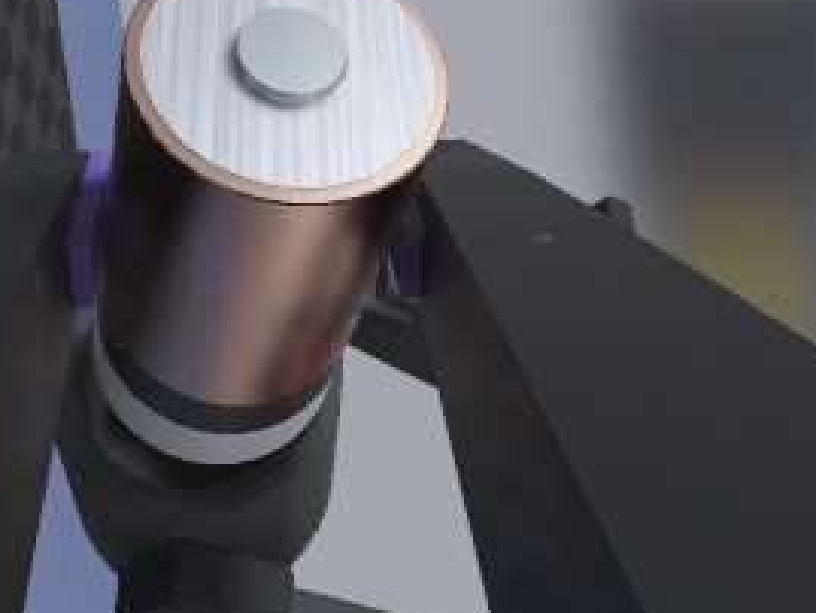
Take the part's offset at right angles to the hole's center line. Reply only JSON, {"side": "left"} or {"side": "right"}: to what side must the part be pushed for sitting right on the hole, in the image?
{"side": "left"}
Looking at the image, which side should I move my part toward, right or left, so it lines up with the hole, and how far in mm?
Left, 2.6 mm
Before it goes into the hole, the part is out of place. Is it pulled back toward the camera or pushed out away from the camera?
Pulled back
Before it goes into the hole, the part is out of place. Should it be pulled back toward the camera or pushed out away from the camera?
Pushed out
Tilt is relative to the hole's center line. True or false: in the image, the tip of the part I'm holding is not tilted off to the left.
False
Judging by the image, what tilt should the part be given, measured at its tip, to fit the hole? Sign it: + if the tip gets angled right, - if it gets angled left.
9°
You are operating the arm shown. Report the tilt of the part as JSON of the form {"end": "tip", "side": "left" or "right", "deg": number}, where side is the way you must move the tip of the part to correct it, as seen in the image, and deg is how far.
{"end": "tip", "side": "right", "deg": 9}
